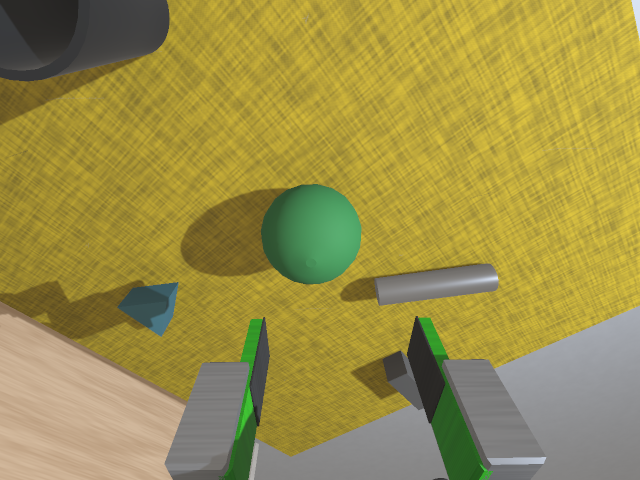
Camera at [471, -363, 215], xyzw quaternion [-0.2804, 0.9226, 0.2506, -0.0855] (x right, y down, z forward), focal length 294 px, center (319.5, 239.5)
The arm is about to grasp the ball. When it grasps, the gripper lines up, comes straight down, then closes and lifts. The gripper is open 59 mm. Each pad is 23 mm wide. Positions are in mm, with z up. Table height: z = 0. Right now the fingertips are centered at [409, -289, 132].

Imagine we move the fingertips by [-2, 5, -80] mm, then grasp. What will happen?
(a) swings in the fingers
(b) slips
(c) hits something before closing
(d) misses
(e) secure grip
c

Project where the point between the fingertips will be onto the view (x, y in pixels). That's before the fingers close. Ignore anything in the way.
[329, 245]

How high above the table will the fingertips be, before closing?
52 mm
